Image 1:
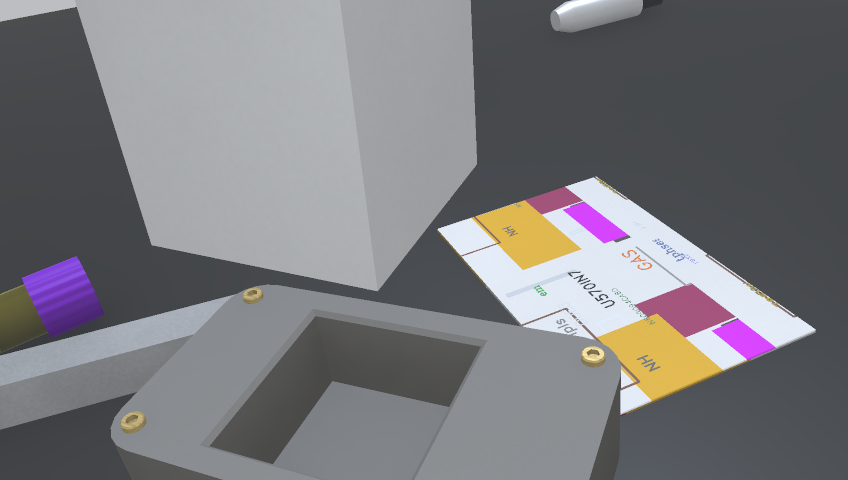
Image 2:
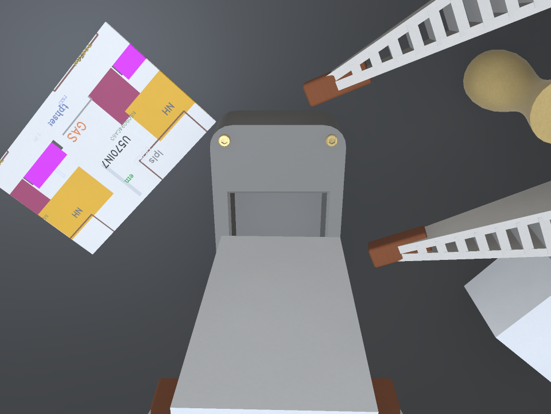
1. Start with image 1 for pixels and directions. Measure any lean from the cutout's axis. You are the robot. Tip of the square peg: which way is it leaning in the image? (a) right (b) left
b
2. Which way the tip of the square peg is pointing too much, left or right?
It points too much to the left.
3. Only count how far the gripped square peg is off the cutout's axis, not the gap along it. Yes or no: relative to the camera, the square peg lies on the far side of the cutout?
No
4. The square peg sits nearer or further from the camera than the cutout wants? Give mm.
Nearer, 2.5 mm.
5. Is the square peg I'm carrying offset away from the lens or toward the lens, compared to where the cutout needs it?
It's offset toward the lens.
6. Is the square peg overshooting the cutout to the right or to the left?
right
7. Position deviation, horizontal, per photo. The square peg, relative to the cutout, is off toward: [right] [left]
Right
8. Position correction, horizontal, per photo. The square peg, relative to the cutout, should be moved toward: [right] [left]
Left
